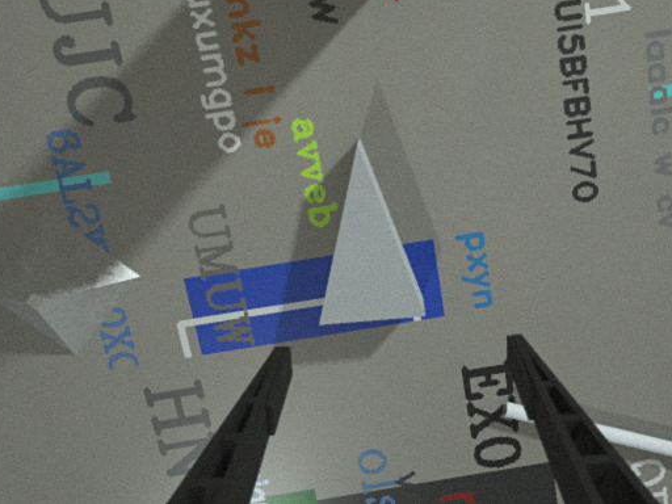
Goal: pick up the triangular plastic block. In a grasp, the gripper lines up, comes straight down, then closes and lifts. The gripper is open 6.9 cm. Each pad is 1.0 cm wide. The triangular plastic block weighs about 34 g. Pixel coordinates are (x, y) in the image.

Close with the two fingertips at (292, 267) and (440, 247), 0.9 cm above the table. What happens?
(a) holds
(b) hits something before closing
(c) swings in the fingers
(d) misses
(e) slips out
a
